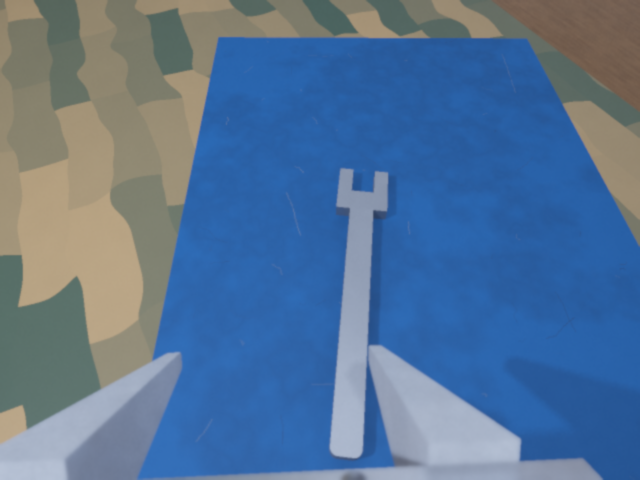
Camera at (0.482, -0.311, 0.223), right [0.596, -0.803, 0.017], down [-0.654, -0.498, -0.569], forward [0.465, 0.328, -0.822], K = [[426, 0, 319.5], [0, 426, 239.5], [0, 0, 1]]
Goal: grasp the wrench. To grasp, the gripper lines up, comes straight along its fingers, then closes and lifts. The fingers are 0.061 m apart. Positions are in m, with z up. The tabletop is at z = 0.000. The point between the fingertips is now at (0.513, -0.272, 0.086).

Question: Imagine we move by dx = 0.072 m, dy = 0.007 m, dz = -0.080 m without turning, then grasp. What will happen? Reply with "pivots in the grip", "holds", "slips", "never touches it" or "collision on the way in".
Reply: holds

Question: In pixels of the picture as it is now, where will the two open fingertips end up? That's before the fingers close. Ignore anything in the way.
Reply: (304, 300) and (411, 297)

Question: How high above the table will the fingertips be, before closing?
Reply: 0.006 m

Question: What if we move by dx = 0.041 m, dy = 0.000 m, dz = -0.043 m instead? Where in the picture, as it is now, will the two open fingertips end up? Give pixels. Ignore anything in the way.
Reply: (273, 320) and (406, 315)
